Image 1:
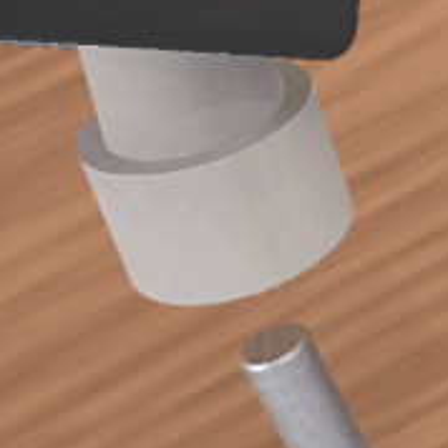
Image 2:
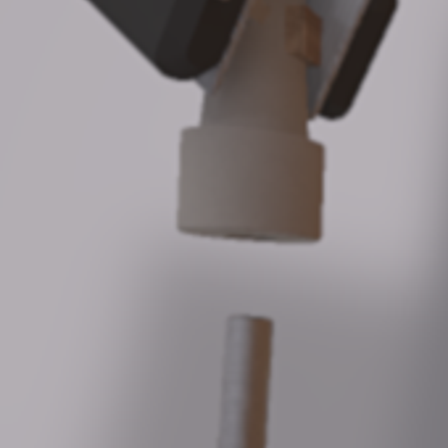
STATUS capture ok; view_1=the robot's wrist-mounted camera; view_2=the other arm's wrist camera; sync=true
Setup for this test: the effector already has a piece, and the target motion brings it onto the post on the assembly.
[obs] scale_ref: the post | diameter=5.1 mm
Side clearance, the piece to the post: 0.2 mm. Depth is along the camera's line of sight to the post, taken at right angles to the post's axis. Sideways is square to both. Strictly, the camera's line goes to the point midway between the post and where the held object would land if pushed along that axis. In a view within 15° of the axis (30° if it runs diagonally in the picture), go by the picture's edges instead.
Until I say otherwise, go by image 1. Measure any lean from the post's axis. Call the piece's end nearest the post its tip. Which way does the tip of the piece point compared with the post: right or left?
Left
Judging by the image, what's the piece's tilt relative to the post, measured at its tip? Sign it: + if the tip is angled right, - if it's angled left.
-6°
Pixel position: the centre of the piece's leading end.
[244, 241]
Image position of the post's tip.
[272, 343]
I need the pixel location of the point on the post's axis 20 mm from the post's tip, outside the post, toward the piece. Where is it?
[156, 130]
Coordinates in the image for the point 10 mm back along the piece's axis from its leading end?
[201, 125]
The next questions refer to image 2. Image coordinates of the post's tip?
[250, 317]
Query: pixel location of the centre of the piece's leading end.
[251, 236]
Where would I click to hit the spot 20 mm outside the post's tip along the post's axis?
[260, 148]
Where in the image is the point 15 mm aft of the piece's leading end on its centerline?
[256, 106]
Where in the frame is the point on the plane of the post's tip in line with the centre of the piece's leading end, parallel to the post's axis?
[246, 315]
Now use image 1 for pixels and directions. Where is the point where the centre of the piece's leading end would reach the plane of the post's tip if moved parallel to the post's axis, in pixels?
[294, 334]
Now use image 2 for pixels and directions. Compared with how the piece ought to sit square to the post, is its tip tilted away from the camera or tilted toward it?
Away from the camera
